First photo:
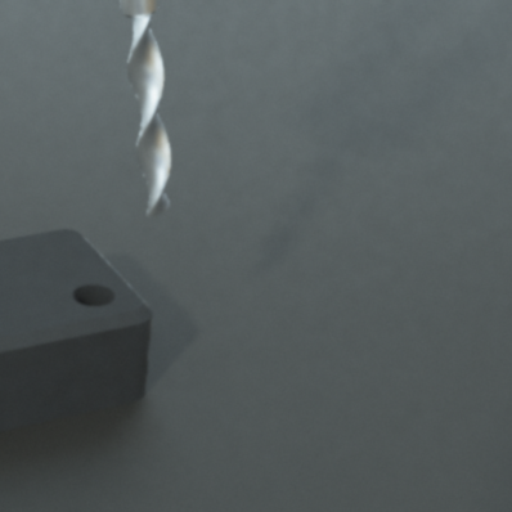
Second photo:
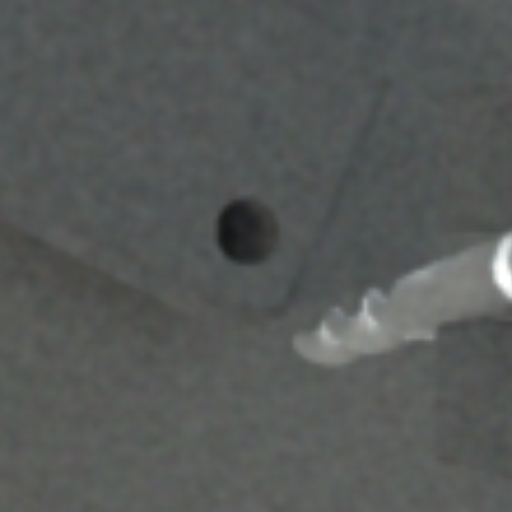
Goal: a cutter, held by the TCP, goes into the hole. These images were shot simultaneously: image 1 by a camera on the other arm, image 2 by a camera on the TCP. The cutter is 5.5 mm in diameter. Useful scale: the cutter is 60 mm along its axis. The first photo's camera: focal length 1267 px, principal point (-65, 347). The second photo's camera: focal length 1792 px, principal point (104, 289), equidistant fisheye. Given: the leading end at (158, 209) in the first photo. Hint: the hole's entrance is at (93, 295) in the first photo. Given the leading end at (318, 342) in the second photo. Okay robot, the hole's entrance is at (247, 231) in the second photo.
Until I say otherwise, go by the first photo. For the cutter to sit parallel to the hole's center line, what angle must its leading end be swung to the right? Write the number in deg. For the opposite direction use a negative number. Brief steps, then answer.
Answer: Leading end at (158, 209)
30 mm back along its center line: (141, 31)
If it were straight, that would be at (172, 28)
The difference has a component of 30.6 px to the left
At about 6.82 px/mm, that's 30.6 / 6.82 = 4.5 mm
Its tail end leans asin(4.5 / 30) = 9° that way, so its leading end points to the right
So: -9

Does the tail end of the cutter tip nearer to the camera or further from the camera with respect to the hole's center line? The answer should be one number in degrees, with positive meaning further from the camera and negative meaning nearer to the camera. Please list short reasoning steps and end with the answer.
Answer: If it were straight, the cutter would be seen about 63° from end-on
It's seen about 62° from end-on
Its tail end leans 63 - 62 = 1° nearer to the camera, so its leading end points further from the camera
So: -1

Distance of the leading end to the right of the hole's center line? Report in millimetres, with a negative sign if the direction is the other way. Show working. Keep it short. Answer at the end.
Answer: Leading end at (158, 209), hole at (93, 295)
Gap along the axis ≈ 20.7 mm
Pushed straight in, it lands at (149, 318)
Its miss has a component of 57.2 px to the right
Scale that way ≈ 5.84 px/mm
Offset = 57.2 / 5.84 = 9.8 mm
So: 9.8

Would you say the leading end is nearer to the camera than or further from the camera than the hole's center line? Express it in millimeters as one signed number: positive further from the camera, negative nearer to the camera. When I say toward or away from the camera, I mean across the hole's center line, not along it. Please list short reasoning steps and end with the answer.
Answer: The first photo: leading end at (158, 209), hole at (93, 295)
The second photo: leading end at (318, 342), hole at (247, 231)
Let g be the gap along the axis, d the offset away from the first photo's camera, and s the offset to the right in the first photo
s ≈ 9.8 mm
In the first photo it looks 14.3 mm out along the axis: 0.86 g + 0.51 d - 0.01 s = 14.3
In the second photo it looks 5.5 mm out along the axis: 0.32 g + 0.83 d + 0.45 s = 5.5
Solving: g = 20.7 mm, d = -6.7 mm
So: -6.7
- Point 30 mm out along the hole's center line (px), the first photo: (101, 136)
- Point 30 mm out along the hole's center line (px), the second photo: (349, 217)
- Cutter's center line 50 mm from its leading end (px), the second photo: (488, 282)
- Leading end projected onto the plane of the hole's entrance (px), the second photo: (251, 339)

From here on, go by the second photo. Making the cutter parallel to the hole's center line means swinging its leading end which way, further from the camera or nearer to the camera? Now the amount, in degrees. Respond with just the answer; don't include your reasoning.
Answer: Nearer, 6°

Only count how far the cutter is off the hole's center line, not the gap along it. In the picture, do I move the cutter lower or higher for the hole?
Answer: Move it higher in the picture.

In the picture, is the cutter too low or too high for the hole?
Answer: It's too low in the picture.
